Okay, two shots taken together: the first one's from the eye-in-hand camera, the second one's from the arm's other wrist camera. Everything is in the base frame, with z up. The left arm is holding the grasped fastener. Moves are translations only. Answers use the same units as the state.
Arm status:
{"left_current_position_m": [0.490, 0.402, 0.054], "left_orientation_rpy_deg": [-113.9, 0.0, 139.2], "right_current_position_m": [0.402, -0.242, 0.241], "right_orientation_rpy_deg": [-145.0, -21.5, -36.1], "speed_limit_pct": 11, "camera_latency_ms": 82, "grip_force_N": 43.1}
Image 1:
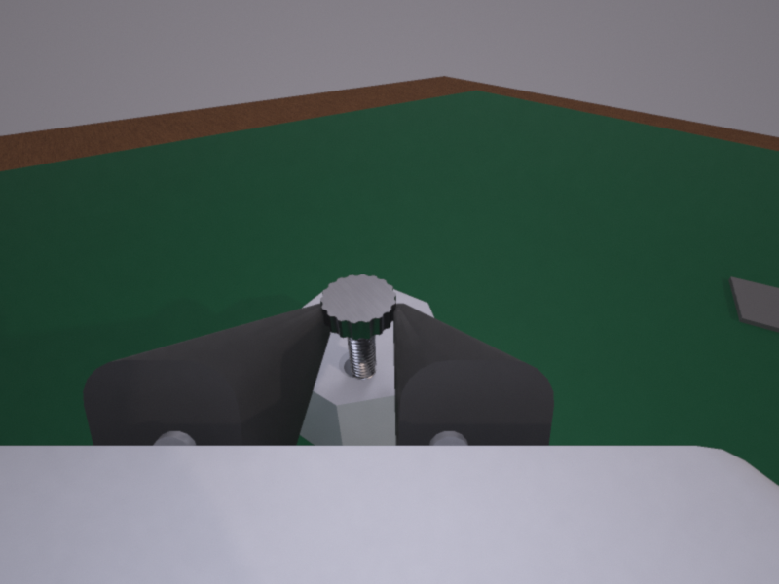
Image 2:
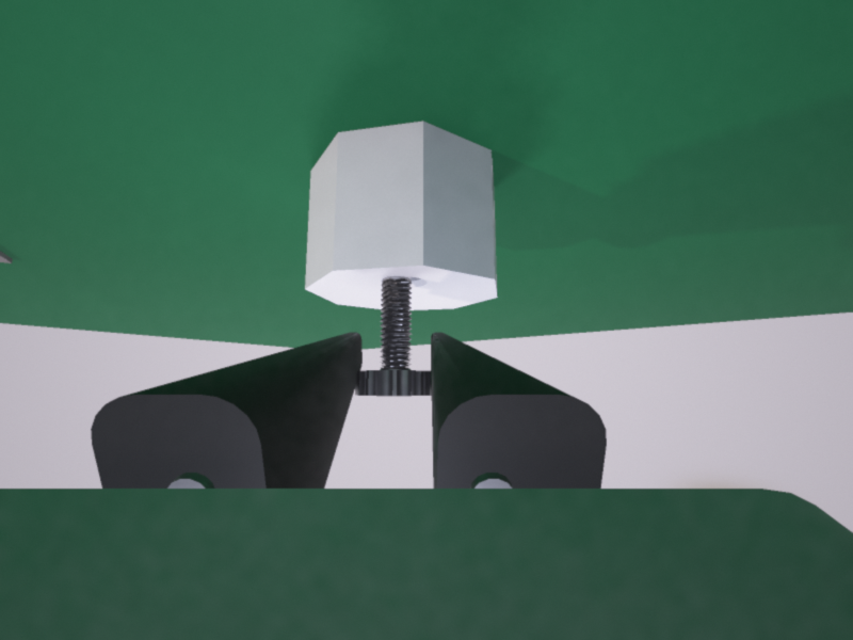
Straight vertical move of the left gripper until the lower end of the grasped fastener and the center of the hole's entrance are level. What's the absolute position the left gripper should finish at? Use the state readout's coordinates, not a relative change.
[0.490, 0.402, 0.054]

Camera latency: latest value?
82 ms
